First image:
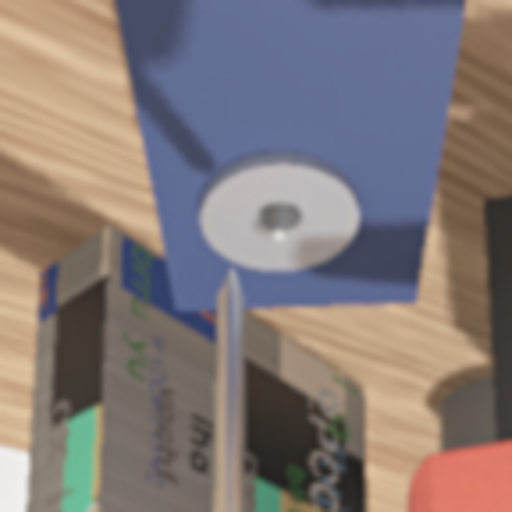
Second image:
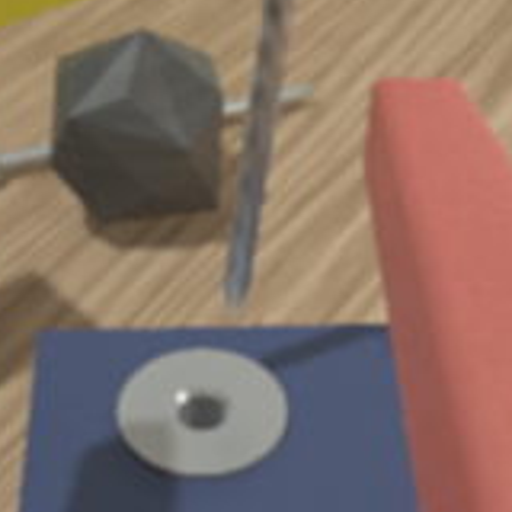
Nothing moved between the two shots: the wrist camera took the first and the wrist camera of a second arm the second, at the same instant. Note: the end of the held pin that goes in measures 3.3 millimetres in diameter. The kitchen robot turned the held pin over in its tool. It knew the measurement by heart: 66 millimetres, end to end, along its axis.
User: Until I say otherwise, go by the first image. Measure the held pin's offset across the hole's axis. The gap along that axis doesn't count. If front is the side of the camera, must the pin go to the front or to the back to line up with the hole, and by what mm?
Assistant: To the back, 3.5 mm.
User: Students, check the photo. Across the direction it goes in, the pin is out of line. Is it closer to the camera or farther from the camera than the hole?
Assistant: Closer
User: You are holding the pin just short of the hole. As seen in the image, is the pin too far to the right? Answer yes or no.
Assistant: No
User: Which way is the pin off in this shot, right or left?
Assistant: It's off to the left.
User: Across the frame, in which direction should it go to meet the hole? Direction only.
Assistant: right
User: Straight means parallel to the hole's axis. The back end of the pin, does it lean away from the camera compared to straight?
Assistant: No
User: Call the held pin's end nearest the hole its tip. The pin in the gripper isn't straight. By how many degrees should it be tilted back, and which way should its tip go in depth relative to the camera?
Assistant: 6°, tip toward the camera
